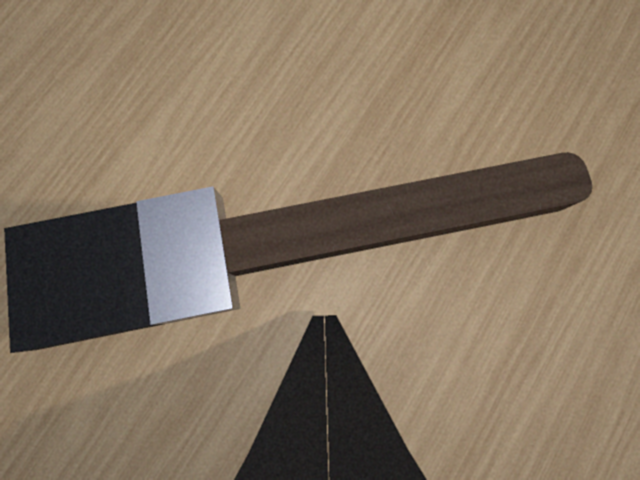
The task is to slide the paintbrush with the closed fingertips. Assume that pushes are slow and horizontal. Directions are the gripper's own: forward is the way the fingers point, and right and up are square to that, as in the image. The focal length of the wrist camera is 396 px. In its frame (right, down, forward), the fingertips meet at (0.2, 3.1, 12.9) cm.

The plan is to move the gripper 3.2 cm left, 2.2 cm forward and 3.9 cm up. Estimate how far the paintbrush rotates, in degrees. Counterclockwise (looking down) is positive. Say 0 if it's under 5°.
9

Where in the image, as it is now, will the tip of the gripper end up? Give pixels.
(230, 205)

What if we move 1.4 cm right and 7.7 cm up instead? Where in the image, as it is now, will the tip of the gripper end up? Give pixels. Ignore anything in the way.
(371, 81)
